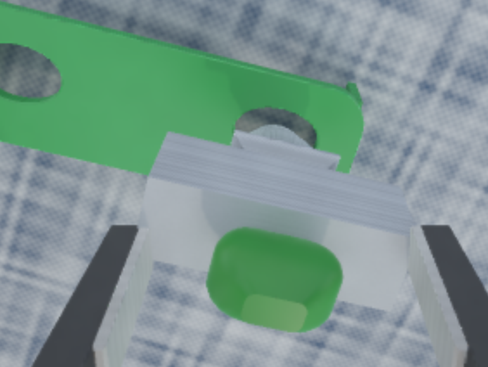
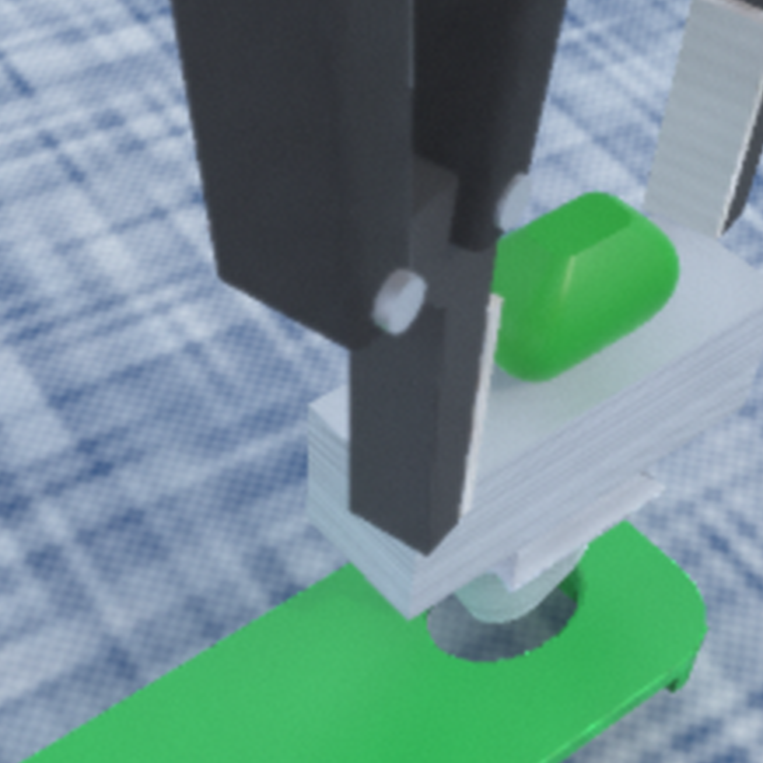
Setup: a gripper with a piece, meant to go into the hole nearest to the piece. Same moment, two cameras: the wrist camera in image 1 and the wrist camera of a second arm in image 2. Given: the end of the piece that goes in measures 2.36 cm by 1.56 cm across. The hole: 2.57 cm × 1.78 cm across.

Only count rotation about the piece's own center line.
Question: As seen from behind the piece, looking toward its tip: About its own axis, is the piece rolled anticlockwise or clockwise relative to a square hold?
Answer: Clockwise
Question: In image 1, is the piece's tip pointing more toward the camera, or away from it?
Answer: Away
